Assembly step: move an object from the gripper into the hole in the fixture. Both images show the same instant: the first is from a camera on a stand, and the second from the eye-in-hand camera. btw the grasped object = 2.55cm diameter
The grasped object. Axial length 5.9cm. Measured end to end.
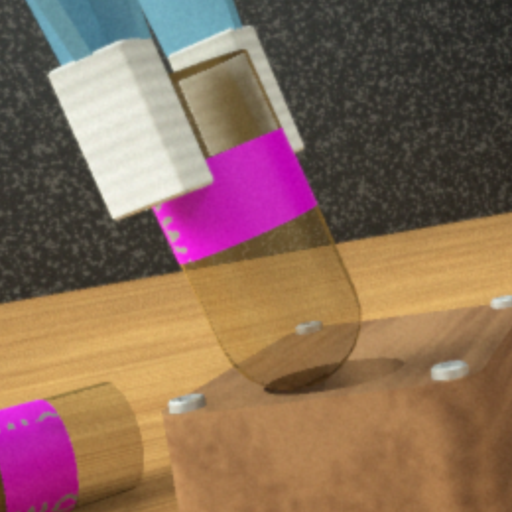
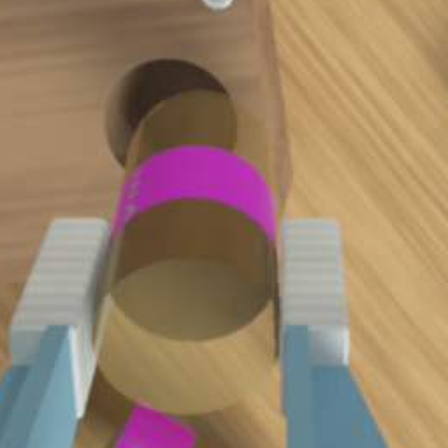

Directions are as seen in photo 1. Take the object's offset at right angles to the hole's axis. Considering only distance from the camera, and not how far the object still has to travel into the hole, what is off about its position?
It is too close to the camera
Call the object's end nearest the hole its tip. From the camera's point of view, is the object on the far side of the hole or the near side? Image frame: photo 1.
The near side
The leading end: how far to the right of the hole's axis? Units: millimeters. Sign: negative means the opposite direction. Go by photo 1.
-3.1
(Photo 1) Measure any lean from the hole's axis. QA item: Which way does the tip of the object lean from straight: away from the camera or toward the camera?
The tip leans 2° away from the camera.
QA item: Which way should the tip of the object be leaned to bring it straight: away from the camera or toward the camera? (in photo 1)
The tip should be leaned 2° toward the camera.
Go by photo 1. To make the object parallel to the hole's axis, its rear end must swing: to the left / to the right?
right
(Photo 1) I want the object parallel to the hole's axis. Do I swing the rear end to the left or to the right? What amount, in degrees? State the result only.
15° right
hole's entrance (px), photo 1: [335, 375]
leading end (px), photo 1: [318, 380]
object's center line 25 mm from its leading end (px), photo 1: [259, 255]
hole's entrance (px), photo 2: [170, 125]
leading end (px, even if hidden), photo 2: [202, 128]
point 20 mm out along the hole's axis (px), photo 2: [144, 157]
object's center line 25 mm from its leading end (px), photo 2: [197, 200]
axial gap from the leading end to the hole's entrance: 0.8 mm
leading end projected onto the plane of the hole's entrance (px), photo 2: [203, 127]
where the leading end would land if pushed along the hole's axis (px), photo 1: [319, 384]
